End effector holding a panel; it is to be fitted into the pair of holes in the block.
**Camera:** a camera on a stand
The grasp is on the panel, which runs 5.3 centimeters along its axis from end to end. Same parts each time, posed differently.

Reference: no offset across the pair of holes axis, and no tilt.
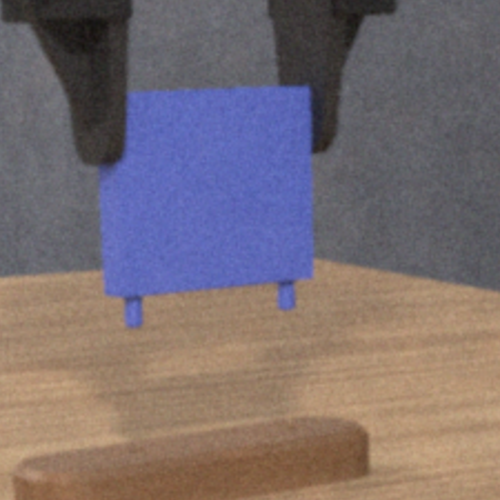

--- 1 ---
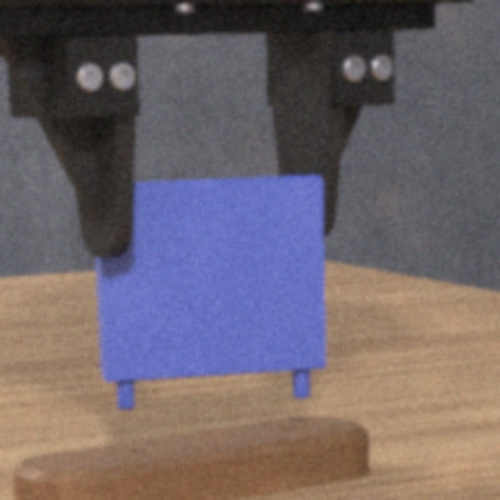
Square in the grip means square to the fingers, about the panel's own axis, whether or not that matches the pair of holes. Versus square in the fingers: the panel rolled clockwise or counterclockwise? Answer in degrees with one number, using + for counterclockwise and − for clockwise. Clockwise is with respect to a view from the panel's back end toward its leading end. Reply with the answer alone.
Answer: -21
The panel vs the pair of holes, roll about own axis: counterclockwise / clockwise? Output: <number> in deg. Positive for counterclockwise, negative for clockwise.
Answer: -21
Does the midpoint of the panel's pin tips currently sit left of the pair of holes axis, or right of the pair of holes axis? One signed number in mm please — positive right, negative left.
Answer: 0.0
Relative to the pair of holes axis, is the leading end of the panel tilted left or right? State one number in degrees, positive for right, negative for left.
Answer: 0

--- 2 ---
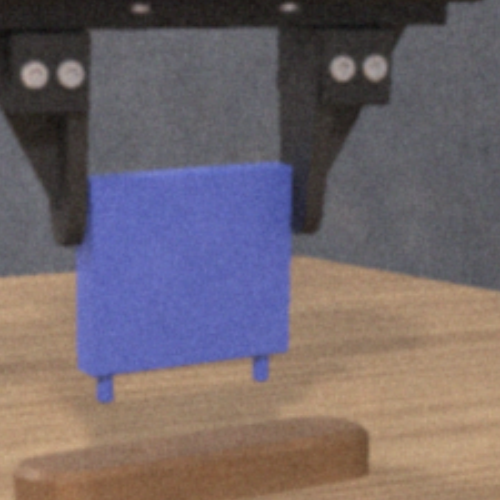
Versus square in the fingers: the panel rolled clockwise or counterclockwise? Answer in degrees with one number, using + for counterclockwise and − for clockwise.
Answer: 11
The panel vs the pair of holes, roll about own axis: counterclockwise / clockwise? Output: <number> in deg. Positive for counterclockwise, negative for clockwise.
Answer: -3
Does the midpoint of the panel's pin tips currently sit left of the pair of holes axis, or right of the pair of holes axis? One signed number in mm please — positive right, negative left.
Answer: -7.2
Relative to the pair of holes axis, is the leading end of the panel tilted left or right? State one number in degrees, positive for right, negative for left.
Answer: -2

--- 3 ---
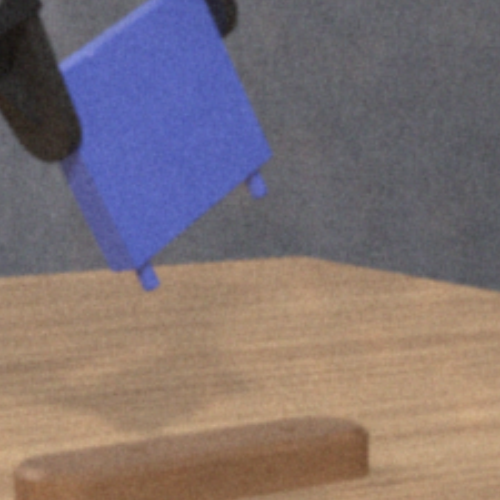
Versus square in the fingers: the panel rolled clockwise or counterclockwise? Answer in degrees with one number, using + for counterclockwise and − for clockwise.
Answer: 0
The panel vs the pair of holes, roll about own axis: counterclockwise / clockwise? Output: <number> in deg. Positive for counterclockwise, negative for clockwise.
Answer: 15
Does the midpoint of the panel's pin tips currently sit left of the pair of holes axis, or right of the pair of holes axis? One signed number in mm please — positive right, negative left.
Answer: -0.4
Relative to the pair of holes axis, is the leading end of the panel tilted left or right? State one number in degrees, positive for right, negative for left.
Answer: 23

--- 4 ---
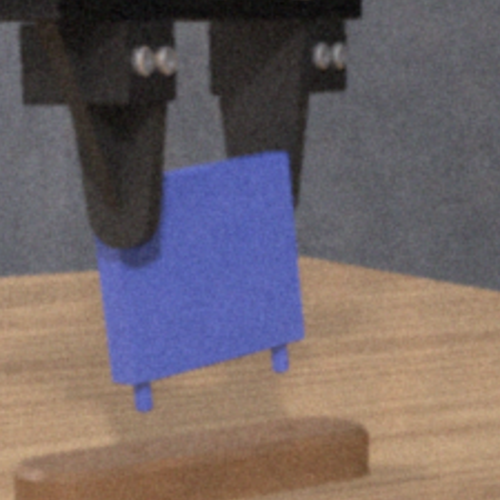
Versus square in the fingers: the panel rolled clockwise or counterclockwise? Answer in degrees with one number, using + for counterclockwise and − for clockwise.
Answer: -16
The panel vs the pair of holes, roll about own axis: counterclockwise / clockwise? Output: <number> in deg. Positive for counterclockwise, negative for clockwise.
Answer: 7
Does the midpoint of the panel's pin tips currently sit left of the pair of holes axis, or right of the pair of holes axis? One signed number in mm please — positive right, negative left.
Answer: 0.1
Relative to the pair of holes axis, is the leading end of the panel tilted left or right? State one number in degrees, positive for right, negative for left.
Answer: 4

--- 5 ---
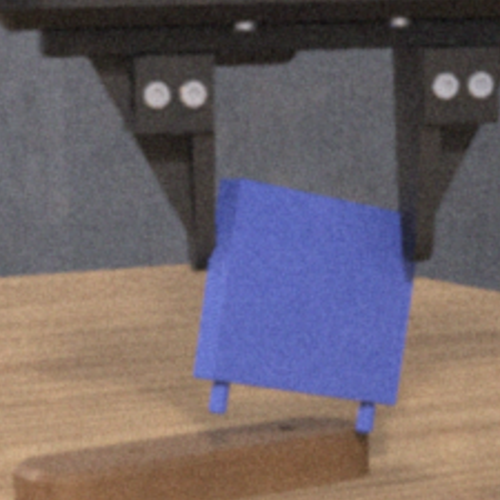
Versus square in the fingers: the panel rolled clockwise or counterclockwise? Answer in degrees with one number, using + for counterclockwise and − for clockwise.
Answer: 25
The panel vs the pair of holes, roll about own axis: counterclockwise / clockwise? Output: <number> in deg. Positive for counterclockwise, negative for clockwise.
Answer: 1
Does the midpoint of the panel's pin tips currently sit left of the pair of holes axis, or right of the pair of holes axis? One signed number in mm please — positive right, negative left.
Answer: 18.2
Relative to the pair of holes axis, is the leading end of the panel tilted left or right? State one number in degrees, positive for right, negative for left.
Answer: -10

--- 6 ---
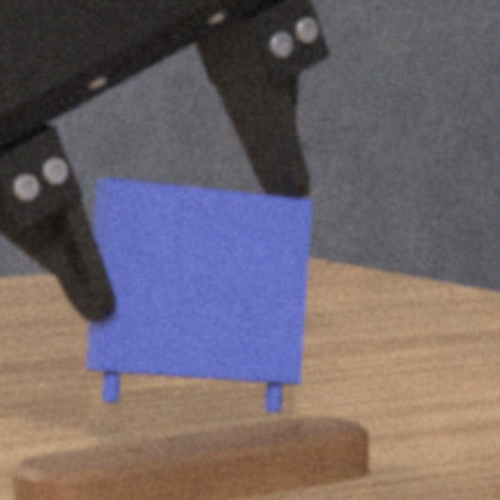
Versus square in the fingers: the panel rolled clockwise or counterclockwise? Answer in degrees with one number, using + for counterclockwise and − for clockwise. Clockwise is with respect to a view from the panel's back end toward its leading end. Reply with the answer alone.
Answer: -7
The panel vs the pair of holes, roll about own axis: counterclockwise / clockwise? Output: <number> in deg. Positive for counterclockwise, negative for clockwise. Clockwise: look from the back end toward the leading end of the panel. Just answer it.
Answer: -10
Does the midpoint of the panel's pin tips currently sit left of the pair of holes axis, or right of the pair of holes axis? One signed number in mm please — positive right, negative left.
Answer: -5.3
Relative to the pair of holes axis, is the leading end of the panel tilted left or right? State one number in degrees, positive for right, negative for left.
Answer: -5

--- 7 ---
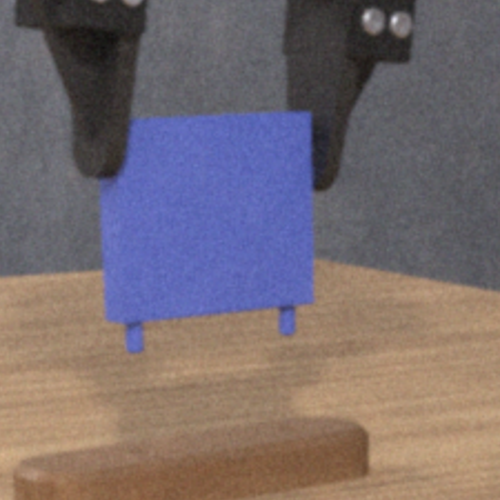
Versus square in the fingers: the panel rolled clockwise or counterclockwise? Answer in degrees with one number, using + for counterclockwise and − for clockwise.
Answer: 0
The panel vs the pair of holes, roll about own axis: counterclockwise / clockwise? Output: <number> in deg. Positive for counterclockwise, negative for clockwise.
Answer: 0
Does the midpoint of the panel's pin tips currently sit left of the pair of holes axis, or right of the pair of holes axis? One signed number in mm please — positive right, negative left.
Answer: 0.0
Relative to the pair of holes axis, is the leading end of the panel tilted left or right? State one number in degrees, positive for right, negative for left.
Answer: 0
